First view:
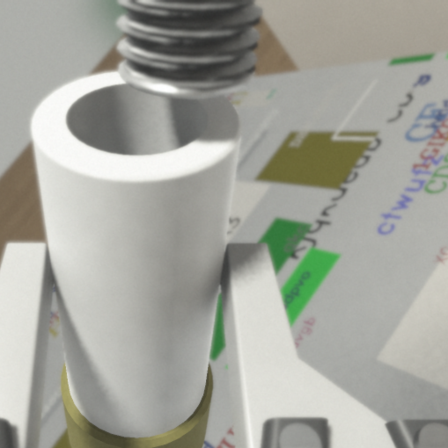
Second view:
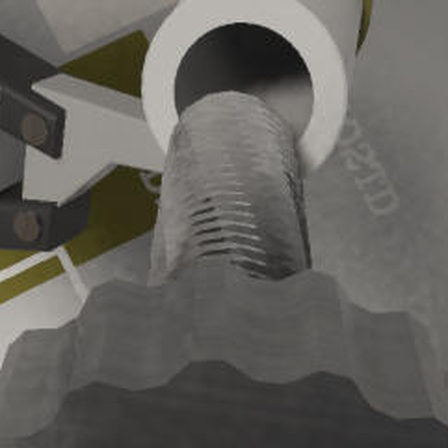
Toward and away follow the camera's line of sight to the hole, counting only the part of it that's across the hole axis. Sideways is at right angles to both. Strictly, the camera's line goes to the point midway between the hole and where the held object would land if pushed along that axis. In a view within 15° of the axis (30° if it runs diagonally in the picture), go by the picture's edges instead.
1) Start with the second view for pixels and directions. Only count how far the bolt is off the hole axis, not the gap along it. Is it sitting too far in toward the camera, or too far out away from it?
Too far out away from it

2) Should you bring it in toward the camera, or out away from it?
In toward the camera

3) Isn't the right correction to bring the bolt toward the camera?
Yes

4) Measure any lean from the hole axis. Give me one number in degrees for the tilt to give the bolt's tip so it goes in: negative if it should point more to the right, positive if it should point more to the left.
-7°
